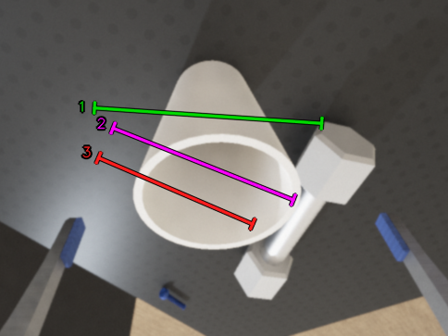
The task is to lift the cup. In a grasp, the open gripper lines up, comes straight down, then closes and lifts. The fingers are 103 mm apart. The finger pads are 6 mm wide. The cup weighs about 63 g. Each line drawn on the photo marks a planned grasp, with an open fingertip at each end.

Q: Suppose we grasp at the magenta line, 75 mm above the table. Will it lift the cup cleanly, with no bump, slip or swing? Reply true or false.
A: true
